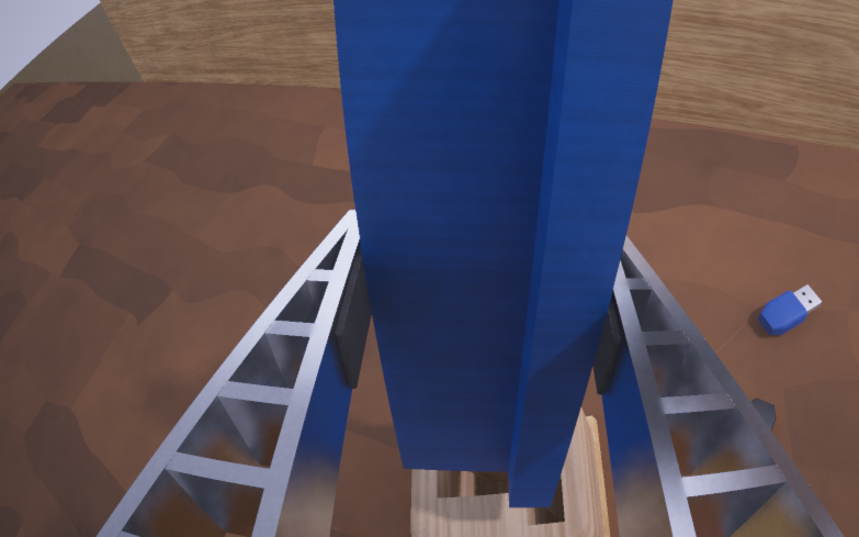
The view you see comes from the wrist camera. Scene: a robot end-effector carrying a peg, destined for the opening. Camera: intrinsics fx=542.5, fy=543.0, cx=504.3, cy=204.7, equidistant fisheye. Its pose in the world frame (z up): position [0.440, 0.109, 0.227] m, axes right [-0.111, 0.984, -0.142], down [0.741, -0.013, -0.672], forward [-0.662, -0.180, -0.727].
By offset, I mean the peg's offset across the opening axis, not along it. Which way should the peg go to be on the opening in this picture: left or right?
right
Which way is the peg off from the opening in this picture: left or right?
left
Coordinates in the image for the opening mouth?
(496, 467)
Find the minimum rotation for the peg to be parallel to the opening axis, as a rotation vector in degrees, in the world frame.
[16, 14, 1]
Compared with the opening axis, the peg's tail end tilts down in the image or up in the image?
Up
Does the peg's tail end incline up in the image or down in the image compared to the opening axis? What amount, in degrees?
12 degrees up
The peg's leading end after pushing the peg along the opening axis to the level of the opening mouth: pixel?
(494, 462)
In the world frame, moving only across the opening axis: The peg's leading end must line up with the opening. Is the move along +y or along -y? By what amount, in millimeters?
1 mm +y
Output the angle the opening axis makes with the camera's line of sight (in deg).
22
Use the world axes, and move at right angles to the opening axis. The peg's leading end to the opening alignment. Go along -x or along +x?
+x
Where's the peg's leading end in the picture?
(476, 446)
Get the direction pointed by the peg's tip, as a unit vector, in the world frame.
[0.21, -0.16, -0.96]
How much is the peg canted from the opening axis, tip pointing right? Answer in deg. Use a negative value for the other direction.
-18
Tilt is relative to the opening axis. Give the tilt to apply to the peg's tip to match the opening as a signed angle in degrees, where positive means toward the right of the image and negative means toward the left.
+18°
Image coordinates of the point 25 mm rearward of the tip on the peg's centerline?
(476, 398)
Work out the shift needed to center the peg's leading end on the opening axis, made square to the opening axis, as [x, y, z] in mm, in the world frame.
[1.4, 0.9, 0.1]
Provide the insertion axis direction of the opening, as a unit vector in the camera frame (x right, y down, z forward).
[0.26, 0.65, 0.71]
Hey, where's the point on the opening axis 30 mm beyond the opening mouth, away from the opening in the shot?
(465, 439)
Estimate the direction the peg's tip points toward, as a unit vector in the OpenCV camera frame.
[-0.05, 0.81, 0.59]
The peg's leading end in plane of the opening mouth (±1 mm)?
No
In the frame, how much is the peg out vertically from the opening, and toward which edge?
1 mm, toward the top edge
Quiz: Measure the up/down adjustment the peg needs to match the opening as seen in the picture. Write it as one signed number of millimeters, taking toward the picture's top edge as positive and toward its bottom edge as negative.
-1 mm
